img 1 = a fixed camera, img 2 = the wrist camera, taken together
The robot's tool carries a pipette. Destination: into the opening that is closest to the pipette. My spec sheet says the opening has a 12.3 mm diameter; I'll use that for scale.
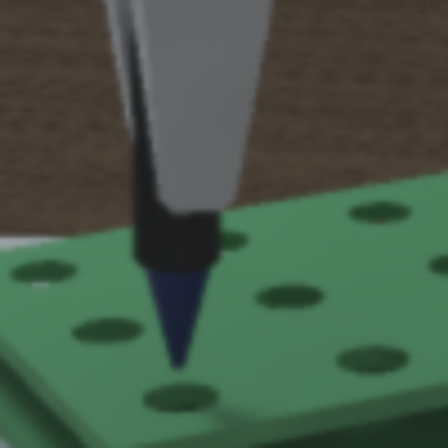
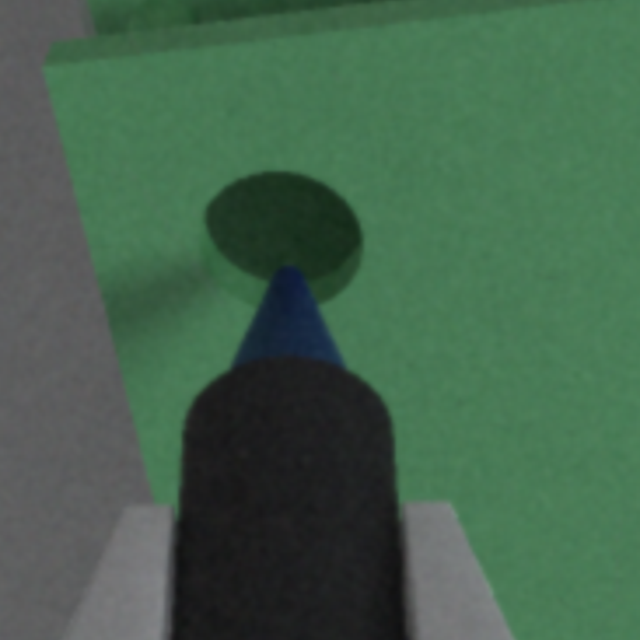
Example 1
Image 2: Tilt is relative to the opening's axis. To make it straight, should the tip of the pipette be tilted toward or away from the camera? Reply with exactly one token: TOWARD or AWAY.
AWAY
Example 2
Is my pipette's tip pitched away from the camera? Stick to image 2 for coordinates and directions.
No.
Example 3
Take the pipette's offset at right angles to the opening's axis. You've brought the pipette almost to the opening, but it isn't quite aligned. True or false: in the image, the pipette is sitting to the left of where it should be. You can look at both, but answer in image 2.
False
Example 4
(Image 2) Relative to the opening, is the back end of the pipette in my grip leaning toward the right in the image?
Yes
